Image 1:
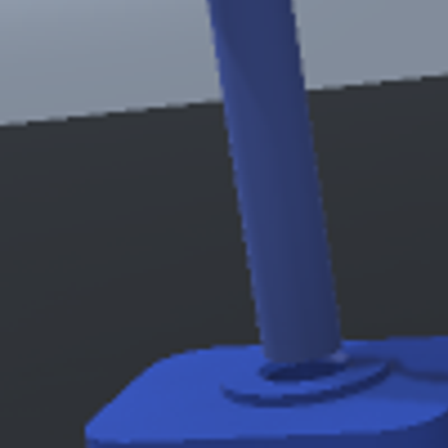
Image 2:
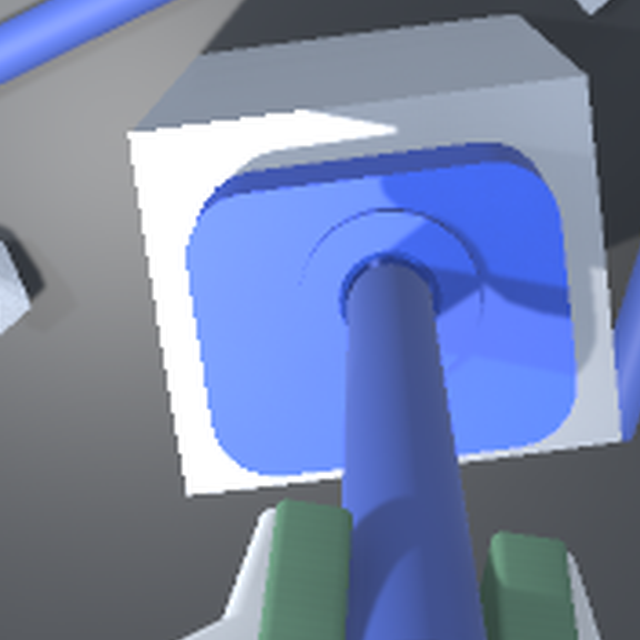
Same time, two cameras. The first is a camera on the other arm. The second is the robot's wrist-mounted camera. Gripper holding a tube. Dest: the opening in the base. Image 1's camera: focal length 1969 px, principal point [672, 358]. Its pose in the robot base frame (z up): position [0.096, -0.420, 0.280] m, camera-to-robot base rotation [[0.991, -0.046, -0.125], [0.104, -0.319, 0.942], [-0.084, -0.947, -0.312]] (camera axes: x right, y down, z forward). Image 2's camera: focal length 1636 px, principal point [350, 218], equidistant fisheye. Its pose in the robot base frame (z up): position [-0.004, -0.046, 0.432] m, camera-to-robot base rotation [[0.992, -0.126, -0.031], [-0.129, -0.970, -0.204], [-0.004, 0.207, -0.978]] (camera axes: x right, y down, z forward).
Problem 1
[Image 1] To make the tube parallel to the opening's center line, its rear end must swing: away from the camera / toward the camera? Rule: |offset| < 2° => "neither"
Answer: neither
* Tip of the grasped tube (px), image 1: [303, 350]
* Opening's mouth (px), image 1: [306, 366]
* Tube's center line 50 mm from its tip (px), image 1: [258, 55]
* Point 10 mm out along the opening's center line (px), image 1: [297, 310]
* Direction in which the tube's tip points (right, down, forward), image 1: [0.09, 0.95, 0.31]
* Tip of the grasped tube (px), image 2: [390, 305]
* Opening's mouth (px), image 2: [390, 300]
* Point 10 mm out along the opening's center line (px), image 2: [391, 317]
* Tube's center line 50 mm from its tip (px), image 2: [396, 407]
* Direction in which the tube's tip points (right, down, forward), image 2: [0.01, -0.21, 0.98]
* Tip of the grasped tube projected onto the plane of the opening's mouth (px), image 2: [389, 300]
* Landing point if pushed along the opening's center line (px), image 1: [305, 366]
